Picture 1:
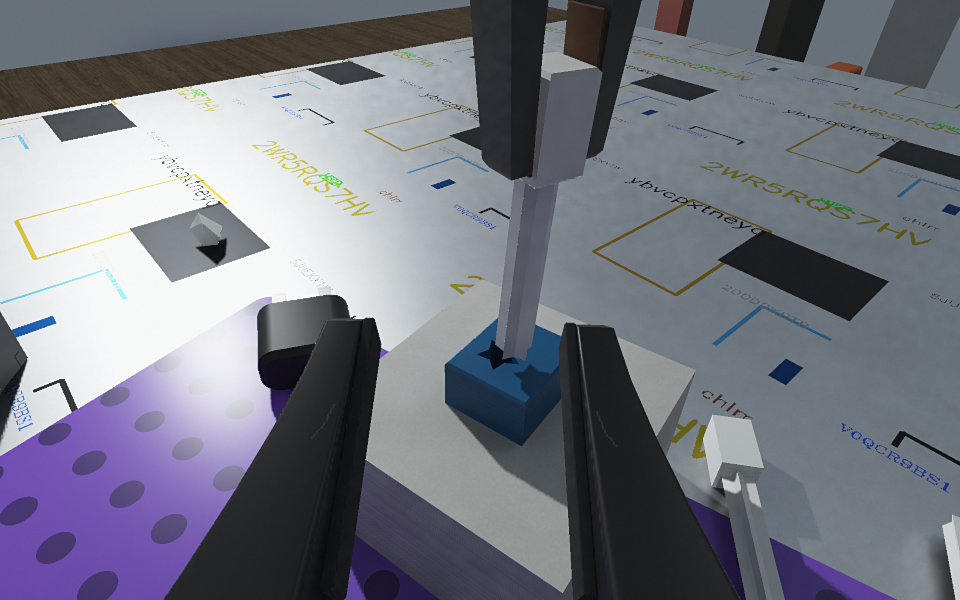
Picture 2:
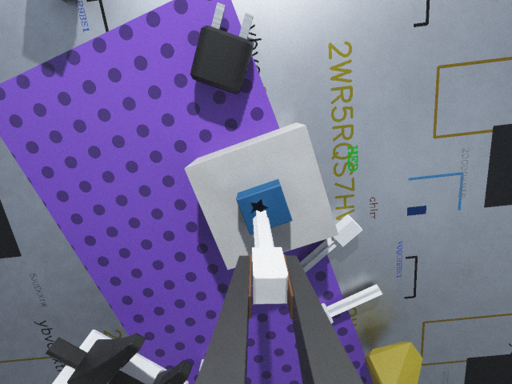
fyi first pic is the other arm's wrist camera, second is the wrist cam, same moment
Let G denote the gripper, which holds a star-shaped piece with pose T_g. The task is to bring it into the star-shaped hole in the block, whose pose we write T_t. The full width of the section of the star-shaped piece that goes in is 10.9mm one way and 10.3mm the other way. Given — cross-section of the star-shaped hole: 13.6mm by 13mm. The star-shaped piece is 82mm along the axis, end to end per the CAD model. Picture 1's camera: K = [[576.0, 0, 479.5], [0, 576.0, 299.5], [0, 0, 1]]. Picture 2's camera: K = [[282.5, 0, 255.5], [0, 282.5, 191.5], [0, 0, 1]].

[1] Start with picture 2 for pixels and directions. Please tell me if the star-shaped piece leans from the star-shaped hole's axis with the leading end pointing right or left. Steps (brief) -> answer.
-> Leading end at [260, 216]
50 mm back along its center line: [265, 252]
If it were straight, that would be at [262, 250]
The difference has a component of 3.1 px right
At about 1.91 px/mm, that's 3.1 / 1.91 = 1.6 mm
Its back end leans asin(1.6 / 50) = 2° that way, so its leading end points left
So: left
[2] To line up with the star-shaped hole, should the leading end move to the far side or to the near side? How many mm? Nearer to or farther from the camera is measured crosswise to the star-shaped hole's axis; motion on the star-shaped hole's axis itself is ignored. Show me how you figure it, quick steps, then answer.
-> Picture 2: leading end at [260, 216], star-shaped hole at [258, 208]
Picture 1: leading end at [513, 350], star-shaped hole at [499, 354]
Let g be the gap along the axis, d the offset away from picture 2's camera, and s the offset to the right in picture 2
s ≈ 1.4 mm
In picture 2 it looks 5.7 mm out along the axis: 0.33 g + 0.94 d - 0.01 s = 5.7
In picture 1 it looks 1.6 mm out along the axis: 0.74 g - 0.5 d + 0.44 s = 1.6
Solving: g = 4.4 mm, d = 4.5 mm
So: near side, 4.5 mm
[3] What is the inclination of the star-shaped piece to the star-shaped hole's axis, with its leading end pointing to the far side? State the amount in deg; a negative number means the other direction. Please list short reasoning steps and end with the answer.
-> If it were straight, the star-shaped piece would be seen about 21° from end-on
It's seen about 23° from end-on
Its back end leans 23 - 21 = 2° to the far side, so its leading end points to the near side
So: -2
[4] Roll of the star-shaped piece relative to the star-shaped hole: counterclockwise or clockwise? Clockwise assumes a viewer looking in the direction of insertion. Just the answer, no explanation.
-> clockwise
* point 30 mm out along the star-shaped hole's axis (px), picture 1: [504, 272]
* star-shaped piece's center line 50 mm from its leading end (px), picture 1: [535, 197]
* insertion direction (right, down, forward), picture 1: [-0.03, 0.80, 0.60]
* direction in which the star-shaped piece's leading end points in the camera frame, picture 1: [-0.07, 0.80, 0.60]
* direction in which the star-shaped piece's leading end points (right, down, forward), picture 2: [-0.03, -0.30, 0.95]
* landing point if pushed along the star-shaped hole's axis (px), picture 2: [260, 214]
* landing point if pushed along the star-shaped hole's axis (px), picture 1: [512, 361]
